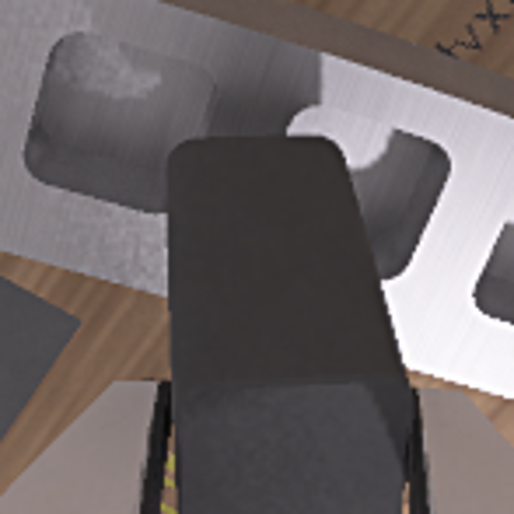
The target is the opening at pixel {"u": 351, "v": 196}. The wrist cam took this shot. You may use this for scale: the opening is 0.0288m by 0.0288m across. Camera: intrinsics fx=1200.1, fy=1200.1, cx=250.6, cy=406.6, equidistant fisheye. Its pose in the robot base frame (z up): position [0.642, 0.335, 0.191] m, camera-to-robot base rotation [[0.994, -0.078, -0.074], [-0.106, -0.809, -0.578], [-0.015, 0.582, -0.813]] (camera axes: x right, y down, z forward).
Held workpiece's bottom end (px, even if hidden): x=255, y=212
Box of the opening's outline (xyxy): [245, 96, 461, 289]
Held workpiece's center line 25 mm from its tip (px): x=268, y=300
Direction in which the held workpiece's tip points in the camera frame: [-0.07, -0.64, 0.77]
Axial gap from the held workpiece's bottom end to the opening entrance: 0.014 m
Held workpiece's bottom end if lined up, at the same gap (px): x=356, y=232
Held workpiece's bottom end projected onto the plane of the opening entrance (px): x=255, y=176
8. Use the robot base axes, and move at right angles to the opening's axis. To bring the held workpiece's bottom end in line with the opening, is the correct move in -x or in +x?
+x
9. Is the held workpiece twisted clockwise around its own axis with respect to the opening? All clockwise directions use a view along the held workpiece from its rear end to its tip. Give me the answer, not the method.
No
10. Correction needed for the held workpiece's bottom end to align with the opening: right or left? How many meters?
0.016 m right
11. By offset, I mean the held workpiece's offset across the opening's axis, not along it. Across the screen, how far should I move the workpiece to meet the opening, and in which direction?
16 mm to the right
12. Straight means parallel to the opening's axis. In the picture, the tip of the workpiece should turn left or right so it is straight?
right
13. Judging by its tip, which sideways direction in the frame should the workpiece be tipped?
Right
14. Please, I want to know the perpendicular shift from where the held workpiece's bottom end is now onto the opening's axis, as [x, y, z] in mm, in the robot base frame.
[16.0, -5.3, 0.0]
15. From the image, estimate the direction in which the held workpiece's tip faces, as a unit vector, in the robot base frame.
[-0.08, 0.08, -0.99]
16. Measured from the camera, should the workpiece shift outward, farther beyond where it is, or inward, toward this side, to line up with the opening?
Outward
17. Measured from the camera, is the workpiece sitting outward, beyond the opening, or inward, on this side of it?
Inward
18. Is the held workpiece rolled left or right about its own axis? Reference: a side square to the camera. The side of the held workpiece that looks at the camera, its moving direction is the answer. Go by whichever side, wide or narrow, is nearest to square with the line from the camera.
Right
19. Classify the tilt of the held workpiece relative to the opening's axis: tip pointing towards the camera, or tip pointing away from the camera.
Towards
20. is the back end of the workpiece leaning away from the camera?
yes
